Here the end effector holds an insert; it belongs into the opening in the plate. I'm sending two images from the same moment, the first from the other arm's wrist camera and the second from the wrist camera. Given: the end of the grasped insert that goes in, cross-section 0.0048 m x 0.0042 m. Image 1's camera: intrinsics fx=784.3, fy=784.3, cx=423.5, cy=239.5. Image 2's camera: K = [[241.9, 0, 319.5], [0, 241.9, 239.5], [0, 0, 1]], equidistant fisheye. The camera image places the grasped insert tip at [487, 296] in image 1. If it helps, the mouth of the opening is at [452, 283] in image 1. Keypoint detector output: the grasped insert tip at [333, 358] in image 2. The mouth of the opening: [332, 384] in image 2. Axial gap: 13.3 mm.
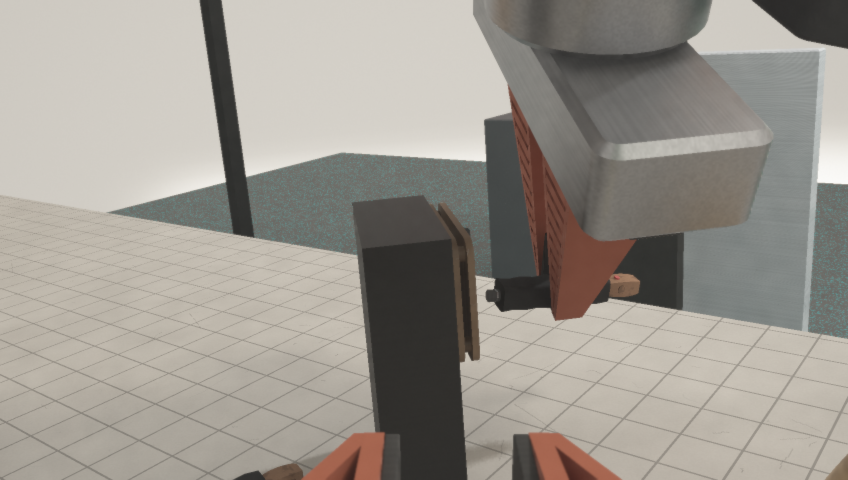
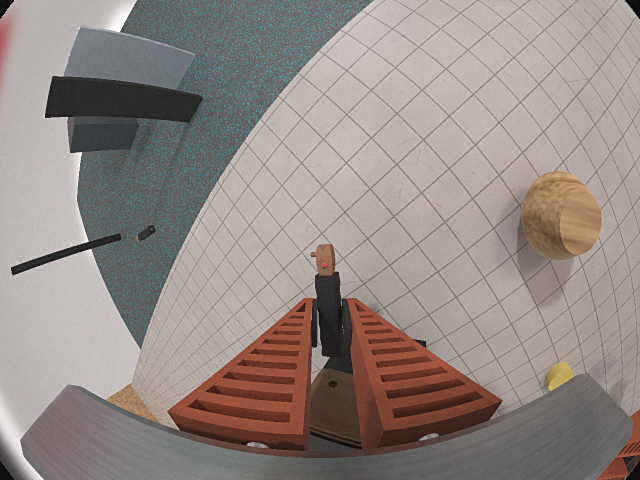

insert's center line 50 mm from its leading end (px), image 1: [605, 286]
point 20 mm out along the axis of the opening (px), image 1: [505, 277]
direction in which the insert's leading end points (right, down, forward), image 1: [-0.96, 0.06, -0.26]
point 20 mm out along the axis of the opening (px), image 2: [334, 359]
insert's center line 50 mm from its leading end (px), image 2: [326, 272]
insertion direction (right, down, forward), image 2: [0.00, 0.97, 0.26]
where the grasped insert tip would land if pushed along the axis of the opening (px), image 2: [333, 374]
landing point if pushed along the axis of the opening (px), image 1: [452, 300]

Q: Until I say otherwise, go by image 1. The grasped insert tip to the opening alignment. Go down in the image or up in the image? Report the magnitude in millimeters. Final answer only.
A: up, 6.0 mm

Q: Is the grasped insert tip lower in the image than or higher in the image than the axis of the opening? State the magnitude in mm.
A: lower, 6.0 mm

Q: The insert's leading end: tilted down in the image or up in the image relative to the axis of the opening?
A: up

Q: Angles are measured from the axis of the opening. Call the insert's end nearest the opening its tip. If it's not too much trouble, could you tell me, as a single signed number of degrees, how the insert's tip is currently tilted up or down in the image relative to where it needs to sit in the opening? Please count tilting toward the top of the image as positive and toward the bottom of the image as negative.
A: +2°

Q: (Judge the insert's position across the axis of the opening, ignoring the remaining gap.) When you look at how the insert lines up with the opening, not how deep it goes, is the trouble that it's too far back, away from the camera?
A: Yes

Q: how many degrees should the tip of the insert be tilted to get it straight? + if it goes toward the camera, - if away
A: -9°

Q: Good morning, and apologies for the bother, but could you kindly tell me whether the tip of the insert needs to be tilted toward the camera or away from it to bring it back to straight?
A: Away

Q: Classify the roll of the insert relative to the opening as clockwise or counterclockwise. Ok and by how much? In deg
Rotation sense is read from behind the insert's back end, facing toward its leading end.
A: Can't tell exactly from this view: probably between 4 degrees counterclockwise and 35 degrees counterclockwise. A closer look or another angle would help.
